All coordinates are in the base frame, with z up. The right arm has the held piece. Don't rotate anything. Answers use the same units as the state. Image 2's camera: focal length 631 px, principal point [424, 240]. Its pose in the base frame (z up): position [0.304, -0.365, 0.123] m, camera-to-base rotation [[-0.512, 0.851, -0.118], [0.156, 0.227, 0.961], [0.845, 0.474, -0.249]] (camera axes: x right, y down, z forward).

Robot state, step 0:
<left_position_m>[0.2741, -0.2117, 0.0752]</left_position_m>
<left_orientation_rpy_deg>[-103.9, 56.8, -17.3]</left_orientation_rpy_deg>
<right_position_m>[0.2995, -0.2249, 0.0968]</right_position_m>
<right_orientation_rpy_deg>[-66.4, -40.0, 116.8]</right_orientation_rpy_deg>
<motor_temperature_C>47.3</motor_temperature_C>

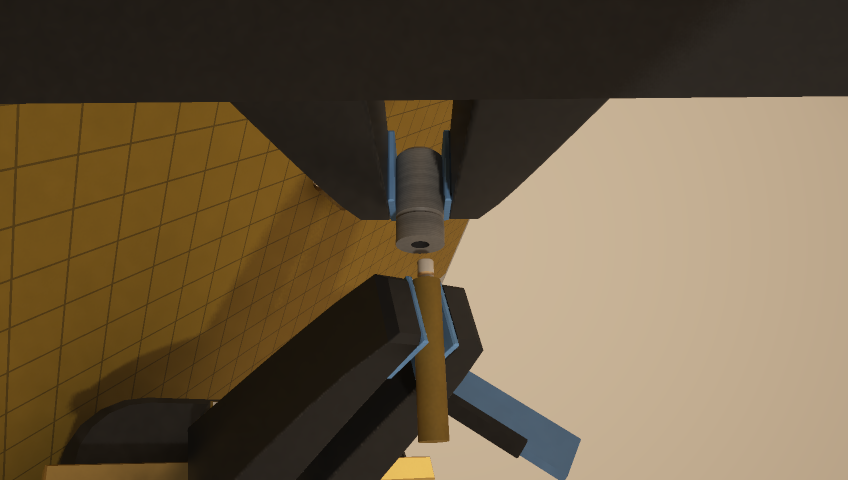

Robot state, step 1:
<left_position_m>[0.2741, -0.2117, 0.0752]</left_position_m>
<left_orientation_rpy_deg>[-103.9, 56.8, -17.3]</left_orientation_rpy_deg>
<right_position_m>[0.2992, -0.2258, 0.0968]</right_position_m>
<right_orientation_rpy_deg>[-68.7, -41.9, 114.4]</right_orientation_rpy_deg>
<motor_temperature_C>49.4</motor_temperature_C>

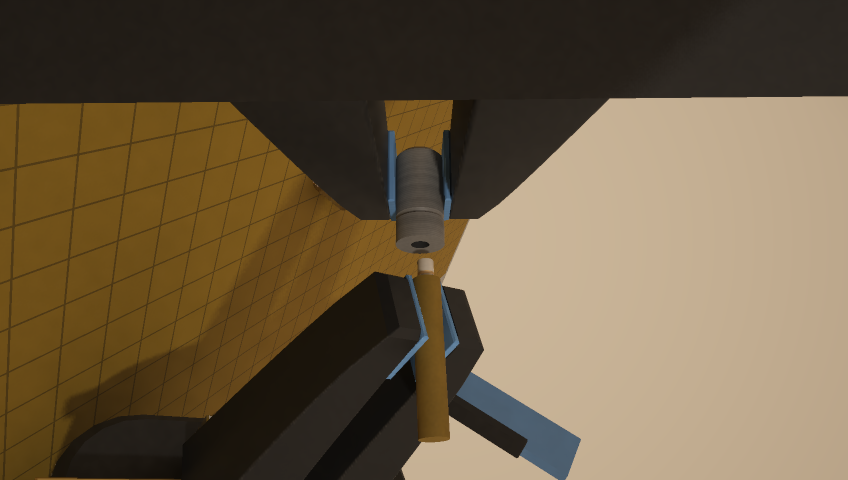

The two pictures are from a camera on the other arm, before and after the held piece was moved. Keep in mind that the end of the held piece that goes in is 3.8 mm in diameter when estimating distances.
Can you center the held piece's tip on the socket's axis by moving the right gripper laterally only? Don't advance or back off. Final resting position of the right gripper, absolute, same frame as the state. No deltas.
[0.2996, -0.2268, 0.0959]

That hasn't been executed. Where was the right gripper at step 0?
[0.2995, -0.2249, 0.0968]
